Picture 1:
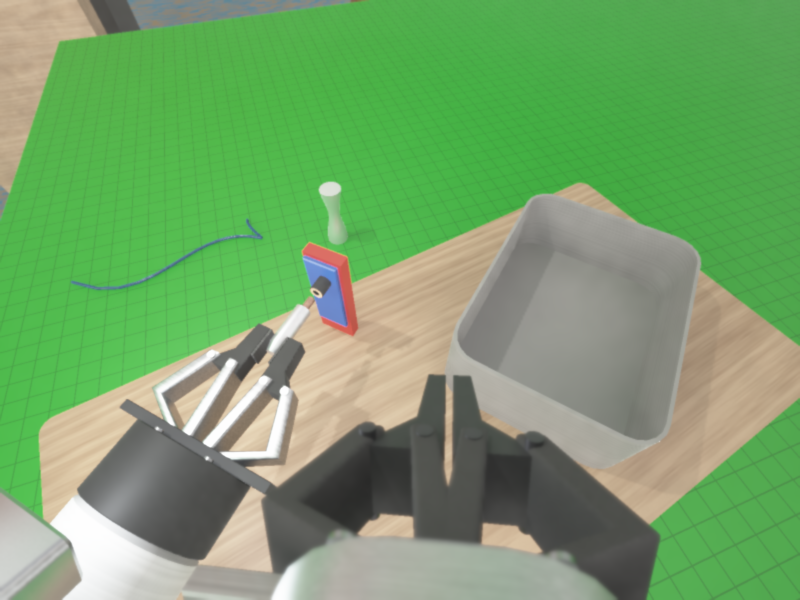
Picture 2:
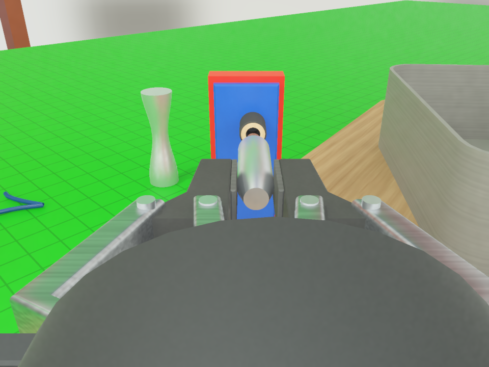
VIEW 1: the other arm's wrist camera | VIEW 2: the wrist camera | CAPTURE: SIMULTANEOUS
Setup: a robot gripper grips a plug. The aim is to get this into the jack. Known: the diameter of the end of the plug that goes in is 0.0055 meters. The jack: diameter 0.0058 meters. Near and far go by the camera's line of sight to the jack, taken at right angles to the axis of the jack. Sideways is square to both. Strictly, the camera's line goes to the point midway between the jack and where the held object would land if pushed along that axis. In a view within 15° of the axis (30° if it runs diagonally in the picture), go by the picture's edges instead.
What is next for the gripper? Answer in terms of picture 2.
It's lined up and straight, so push it straight in.
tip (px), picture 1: (312, 298)
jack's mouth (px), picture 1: (316, 292)
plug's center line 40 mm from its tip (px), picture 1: (278, 343)
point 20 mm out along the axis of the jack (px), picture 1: (300, 314)
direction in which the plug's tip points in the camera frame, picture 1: [0.44, -0.73, 0.52]
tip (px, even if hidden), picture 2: (253, 139)
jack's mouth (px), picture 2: (253, 134)
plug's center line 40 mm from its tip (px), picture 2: (255, 186)
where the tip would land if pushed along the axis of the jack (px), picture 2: (253, 134)
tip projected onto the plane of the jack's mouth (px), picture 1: (316, 292)
